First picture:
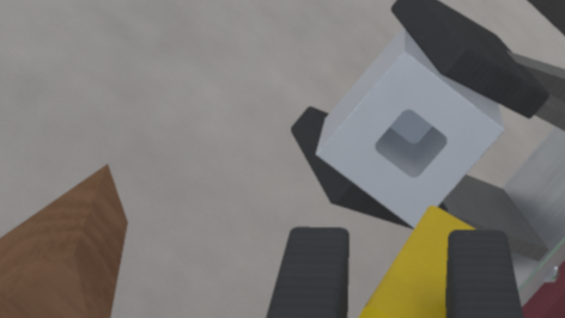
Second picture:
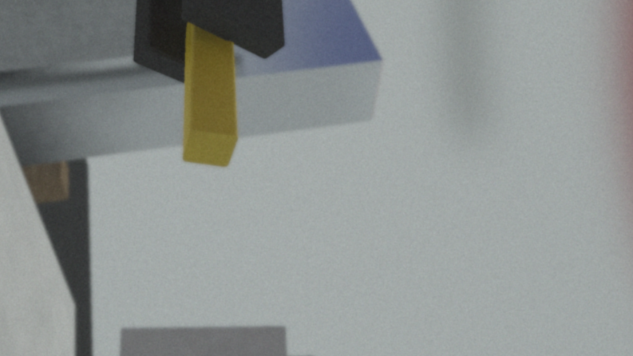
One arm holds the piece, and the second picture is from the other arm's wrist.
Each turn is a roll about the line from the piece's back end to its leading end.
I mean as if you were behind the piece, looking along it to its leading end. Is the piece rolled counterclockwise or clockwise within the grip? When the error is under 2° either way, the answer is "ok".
Clockwise
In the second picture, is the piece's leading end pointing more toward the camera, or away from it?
Toward
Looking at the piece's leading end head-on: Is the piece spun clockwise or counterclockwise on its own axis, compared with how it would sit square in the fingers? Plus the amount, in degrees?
Counterclockwise, 26°
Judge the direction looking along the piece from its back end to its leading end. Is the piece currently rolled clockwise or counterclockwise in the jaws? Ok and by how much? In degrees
Clockwise, 26°
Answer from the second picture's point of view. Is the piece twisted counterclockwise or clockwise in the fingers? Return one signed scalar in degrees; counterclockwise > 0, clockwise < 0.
+26
